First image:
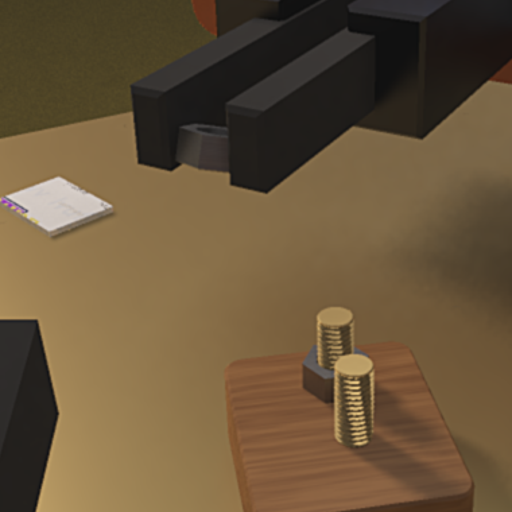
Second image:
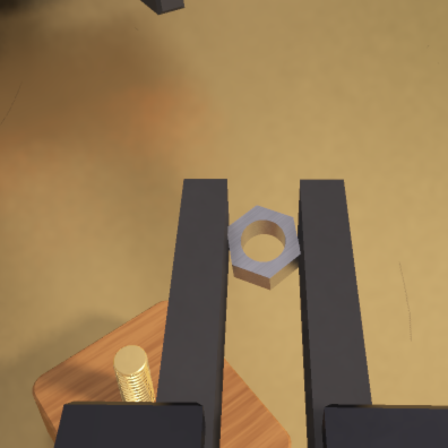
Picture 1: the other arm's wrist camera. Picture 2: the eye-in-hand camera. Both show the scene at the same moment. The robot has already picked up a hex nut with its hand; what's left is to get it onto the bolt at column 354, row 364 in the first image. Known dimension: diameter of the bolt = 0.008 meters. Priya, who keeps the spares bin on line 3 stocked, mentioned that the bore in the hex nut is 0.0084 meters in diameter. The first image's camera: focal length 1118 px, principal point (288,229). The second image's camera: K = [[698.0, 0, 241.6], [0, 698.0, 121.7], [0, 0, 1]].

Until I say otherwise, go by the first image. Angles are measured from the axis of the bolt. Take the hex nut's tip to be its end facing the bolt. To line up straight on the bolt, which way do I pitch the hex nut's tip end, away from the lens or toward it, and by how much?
Away from the lens, 15.0°
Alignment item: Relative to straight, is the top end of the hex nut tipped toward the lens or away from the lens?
The top end is tipped 15.0° away from the lens.
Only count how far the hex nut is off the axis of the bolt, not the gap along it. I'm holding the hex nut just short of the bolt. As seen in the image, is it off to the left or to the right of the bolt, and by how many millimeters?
To the left, 26.6 mm
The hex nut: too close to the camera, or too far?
Too far
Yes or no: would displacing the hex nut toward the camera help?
Yes
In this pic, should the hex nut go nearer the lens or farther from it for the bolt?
Nearer
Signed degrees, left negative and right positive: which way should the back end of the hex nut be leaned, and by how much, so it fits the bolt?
-10.1°
